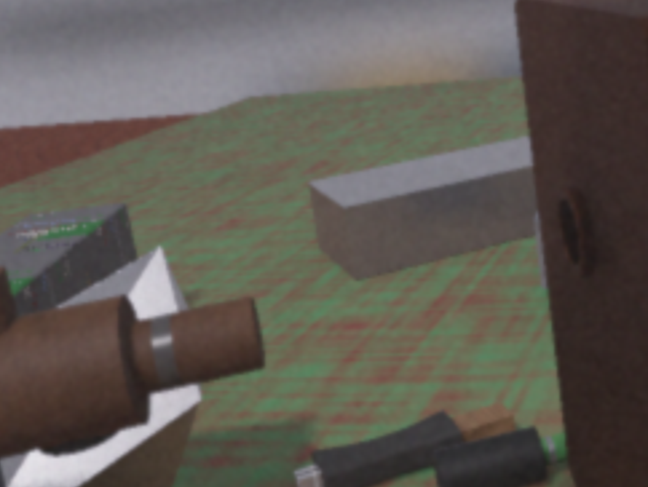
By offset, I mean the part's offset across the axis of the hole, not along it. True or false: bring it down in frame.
False
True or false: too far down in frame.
True
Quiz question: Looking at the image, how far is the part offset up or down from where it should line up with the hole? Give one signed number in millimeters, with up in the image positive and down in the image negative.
-5.7 mm
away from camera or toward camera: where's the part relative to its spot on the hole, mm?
toward camera, 6.1 mm
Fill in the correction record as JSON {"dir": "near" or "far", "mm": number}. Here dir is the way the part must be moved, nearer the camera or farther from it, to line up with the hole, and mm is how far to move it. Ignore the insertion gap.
{"dir": "far", "mm": 6.1}
